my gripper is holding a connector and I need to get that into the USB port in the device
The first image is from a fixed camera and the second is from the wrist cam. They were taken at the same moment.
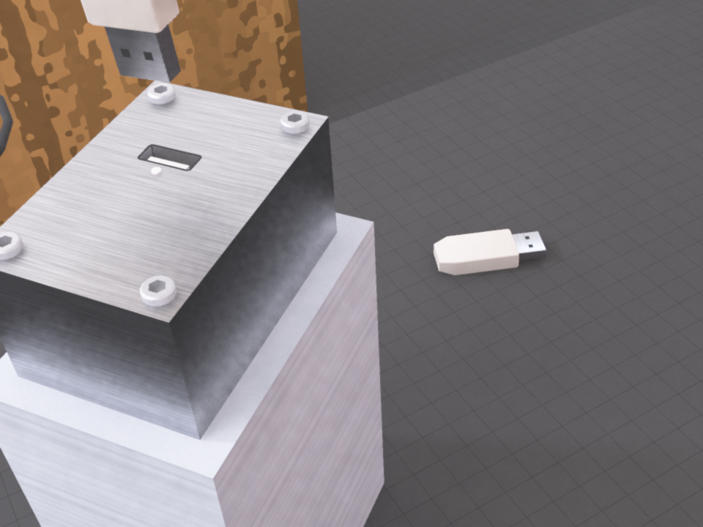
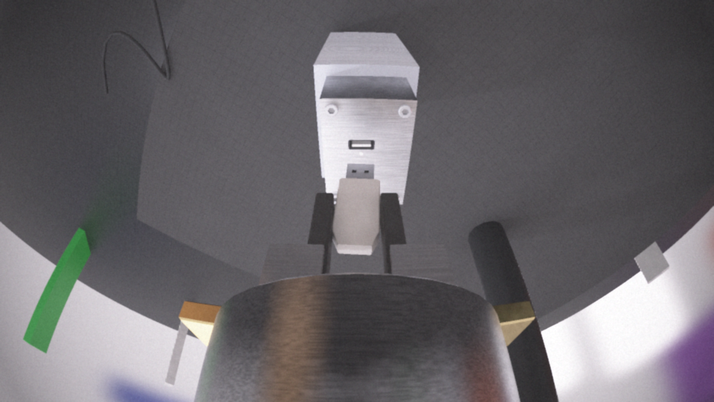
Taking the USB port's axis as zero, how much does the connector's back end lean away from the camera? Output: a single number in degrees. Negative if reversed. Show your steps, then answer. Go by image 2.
Tip at (360, 167)
30 mm back along its center line: (357, 217)
If it were straight, that would be at (361, 215)
The difference has a component of 1.6 px further from the camera
At about 1.85 px/mm, that's 1.6 / 1.85 = 0.9 mm
Its back end leans asin(0.9 / 30) = 2° that way, so its tip points nearer to the camera
So: +2
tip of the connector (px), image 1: (150, 73)
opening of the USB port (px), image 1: (169, 157)
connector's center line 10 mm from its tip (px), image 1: (137, 28)
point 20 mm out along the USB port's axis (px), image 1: (151, 76)
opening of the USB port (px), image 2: (361, 144)
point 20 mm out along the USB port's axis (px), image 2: (361, 168)
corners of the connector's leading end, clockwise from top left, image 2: (347, 163), (374, 163), (374, 171), (347, 170)
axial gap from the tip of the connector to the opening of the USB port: 20.2 mm
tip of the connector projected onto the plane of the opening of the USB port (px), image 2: (360, 143)
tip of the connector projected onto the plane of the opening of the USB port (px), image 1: (169, 155)
